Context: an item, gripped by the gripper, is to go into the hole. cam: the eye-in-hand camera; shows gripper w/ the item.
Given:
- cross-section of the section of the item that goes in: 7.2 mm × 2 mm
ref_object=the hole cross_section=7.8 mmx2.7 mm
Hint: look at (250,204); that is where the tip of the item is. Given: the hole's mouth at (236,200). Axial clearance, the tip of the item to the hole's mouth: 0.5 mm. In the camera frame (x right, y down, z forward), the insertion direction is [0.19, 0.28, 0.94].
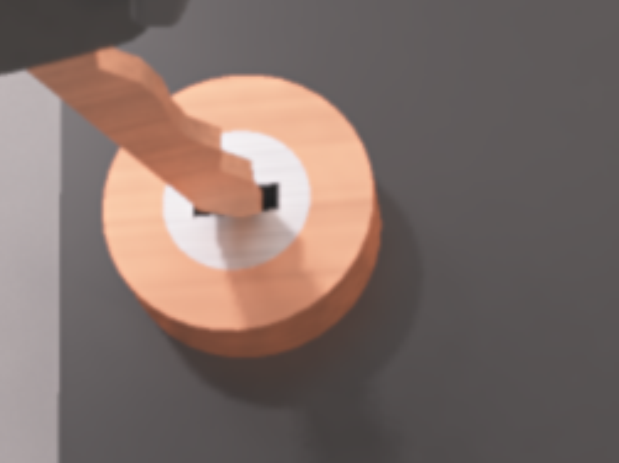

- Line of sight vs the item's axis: 33.0 degrees

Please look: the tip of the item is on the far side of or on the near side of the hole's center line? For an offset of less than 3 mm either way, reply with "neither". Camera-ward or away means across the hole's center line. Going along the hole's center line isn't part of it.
neither

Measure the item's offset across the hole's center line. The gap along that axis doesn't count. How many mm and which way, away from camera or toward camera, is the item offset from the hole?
1 mm toward the camera.

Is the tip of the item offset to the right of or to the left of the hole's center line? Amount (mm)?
Right, 1 mm

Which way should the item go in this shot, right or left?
It should go left.

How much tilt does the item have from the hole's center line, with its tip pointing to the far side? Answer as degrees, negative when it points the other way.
-6.3

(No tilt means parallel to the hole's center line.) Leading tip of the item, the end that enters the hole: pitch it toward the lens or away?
Away
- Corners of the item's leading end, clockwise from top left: (239,196), (261,191), (261,212), (239,217)
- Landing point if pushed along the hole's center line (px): (251,206)

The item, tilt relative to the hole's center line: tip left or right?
Right
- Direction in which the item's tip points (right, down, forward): [0.45, 0.27, 0.85]
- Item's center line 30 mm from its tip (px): (82,59)
